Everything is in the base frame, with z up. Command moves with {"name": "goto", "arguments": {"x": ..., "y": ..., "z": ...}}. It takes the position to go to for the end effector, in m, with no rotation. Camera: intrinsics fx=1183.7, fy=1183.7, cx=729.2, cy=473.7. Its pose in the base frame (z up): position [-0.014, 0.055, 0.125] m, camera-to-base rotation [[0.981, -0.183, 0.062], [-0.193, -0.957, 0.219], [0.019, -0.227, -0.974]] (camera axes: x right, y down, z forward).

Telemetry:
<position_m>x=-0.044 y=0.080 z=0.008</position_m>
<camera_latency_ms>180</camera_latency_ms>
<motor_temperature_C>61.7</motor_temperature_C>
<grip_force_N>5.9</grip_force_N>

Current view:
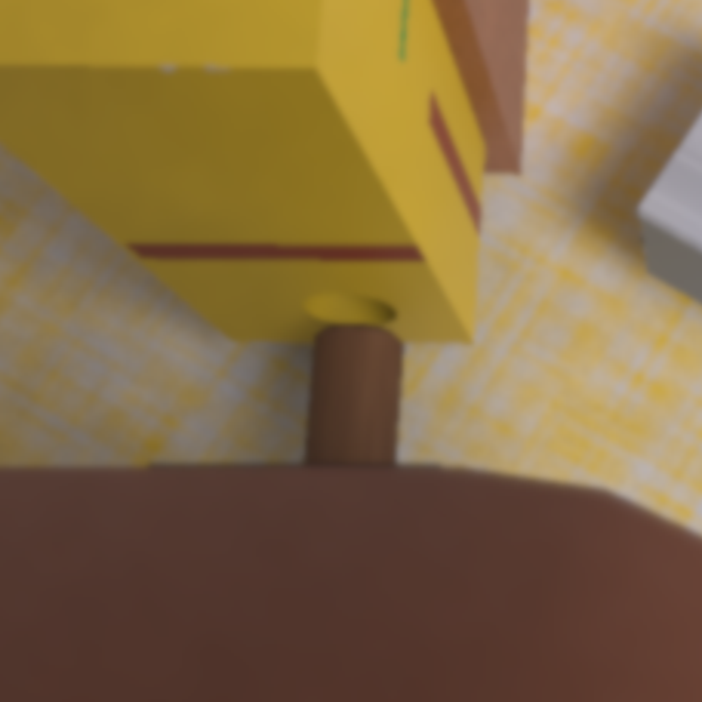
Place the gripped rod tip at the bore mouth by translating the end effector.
{"name": "goto", "arguments": {"x": -0.044, "y": 0.081, "z": 0.011}}
